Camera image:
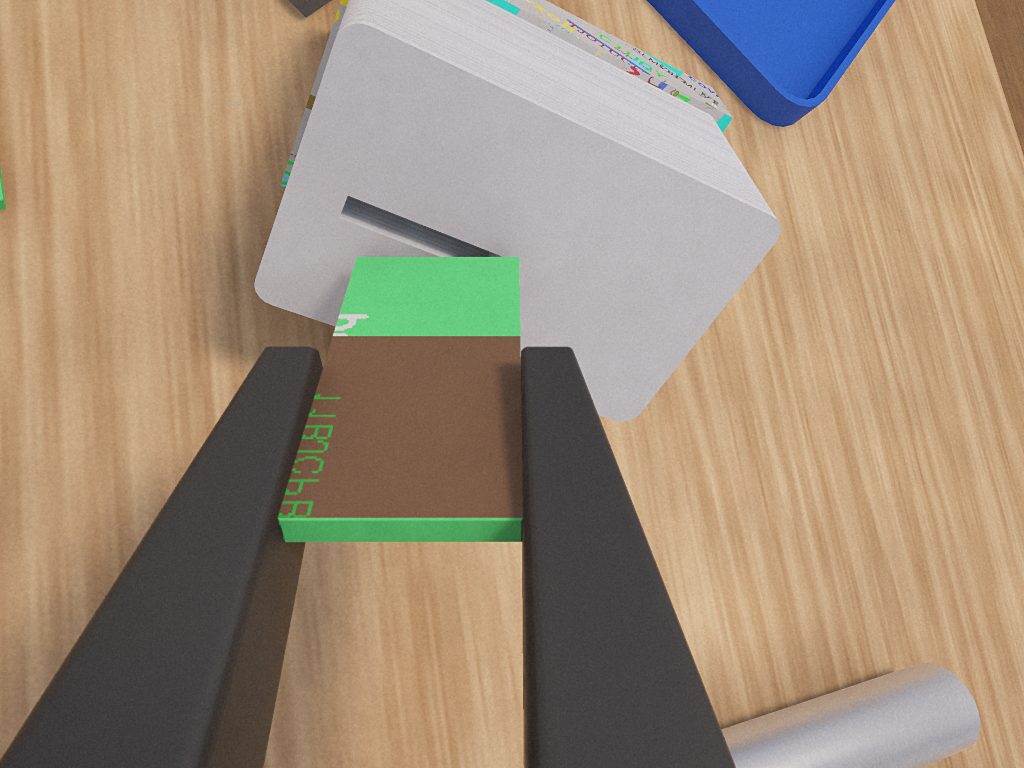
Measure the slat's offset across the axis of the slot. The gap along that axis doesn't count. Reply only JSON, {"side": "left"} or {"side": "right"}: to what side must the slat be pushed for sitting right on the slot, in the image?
{"side": "left"}
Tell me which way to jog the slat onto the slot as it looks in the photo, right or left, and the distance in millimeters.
Left, 3.0 millimeters
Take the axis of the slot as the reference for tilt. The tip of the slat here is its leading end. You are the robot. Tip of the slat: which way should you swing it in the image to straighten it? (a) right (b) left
b
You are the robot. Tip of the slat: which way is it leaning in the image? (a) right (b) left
a
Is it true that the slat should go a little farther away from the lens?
No
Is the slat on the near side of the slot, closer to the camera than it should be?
No
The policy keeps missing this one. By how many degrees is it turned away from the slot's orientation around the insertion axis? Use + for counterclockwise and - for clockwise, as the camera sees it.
26°
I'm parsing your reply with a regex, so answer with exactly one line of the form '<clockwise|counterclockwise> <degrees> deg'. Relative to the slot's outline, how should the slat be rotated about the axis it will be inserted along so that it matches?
clockwise 26 deg
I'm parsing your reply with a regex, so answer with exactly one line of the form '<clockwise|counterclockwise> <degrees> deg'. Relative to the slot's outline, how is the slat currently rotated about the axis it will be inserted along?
counterclockwise 26 deg
